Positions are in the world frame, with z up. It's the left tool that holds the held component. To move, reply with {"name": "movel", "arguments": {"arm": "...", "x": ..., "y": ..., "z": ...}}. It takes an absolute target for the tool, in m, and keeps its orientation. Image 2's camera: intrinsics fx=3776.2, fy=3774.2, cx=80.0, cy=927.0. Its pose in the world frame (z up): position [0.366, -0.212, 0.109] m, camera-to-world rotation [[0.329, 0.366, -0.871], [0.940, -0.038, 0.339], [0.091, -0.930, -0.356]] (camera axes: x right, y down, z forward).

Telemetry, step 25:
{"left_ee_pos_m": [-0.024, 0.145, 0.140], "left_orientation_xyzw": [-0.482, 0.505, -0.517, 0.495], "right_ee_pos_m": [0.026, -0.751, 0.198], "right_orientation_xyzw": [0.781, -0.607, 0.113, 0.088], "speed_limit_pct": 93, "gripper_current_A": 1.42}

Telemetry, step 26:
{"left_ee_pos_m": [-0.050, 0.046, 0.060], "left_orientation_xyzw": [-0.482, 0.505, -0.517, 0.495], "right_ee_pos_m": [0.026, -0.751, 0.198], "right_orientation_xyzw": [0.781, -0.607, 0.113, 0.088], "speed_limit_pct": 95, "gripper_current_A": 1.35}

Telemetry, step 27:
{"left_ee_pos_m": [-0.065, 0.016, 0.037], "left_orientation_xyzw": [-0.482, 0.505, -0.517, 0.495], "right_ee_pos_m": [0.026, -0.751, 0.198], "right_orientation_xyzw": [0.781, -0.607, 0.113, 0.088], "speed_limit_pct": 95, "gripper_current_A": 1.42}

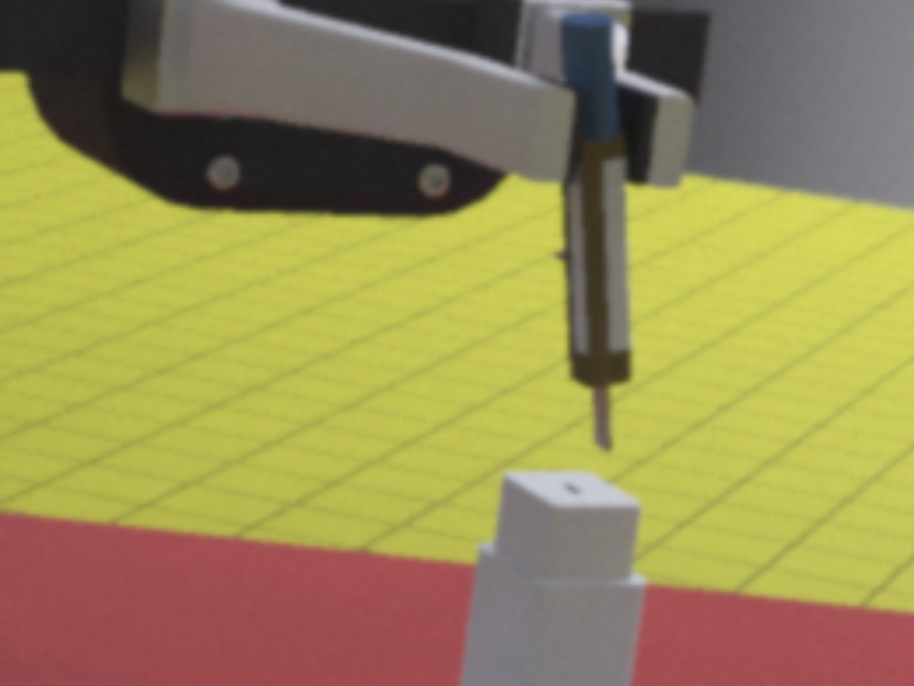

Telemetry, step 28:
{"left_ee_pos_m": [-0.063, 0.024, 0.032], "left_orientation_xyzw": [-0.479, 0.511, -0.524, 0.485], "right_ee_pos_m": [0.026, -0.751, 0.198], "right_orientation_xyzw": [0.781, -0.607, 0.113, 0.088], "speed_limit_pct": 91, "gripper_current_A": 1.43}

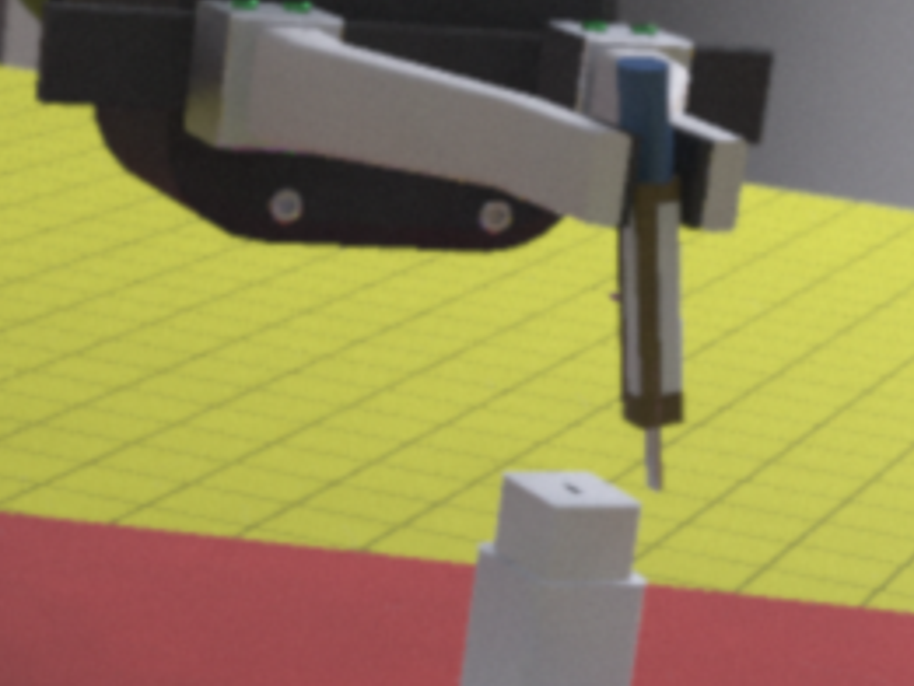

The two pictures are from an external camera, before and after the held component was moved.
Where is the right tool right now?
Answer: [0.026, -0.751, 0.198]

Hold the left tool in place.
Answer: {"name": "movel", "arguments": {"arm": "left", "x": -0.063, "y": 0.024, "z": 0.032}}
